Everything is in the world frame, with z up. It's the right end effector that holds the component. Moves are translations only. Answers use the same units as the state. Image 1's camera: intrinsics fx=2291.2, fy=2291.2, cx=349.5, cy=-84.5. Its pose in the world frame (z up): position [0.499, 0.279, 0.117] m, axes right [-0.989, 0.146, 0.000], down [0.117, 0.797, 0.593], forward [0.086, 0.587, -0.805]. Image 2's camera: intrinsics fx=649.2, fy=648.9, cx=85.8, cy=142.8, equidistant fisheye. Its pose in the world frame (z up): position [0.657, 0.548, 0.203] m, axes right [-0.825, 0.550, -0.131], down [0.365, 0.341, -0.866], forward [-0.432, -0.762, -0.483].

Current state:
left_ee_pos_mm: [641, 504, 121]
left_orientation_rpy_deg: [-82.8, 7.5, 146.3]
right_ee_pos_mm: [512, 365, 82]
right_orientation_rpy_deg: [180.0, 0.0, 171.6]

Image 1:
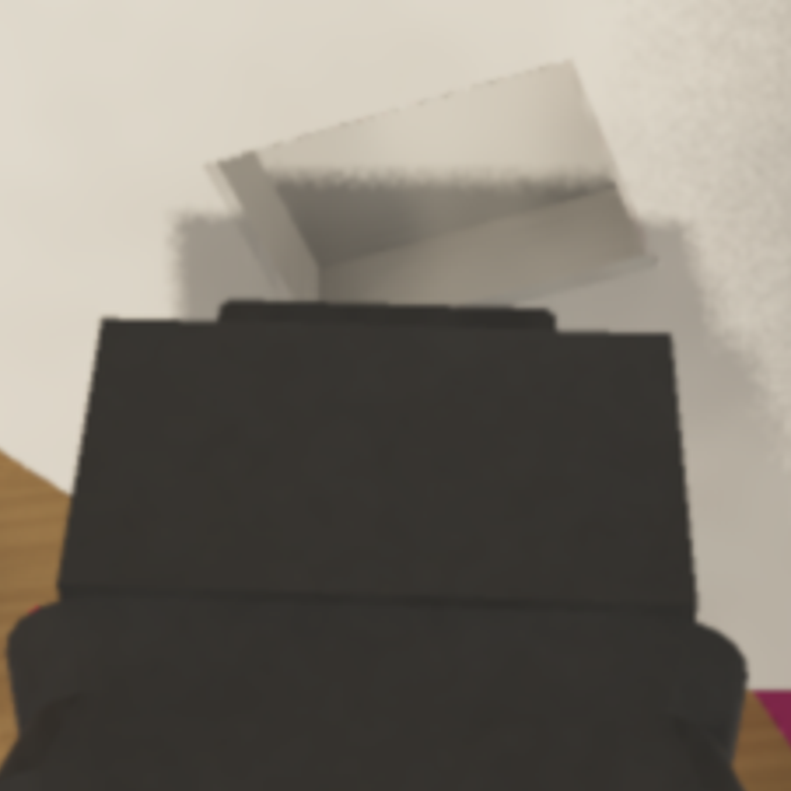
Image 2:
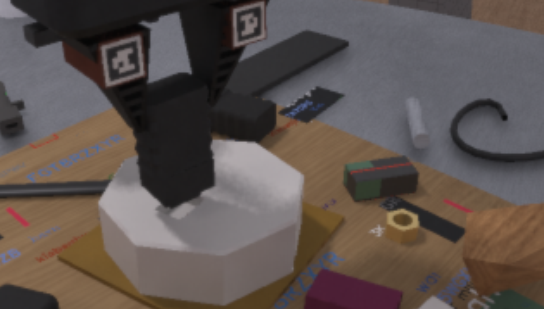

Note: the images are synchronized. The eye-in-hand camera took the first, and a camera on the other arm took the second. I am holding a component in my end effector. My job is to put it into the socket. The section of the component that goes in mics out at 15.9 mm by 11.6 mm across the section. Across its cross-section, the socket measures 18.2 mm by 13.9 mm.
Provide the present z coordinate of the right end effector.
82
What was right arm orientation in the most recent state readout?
[180.0, 0.0, 171.6]
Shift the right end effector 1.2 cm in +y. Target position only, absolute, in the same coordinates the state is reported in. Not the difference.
[512, 377, 82]
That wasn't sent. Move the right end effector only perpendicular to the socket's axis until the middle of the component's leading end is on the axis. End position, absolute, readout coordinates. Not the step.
[509, 361, 82]
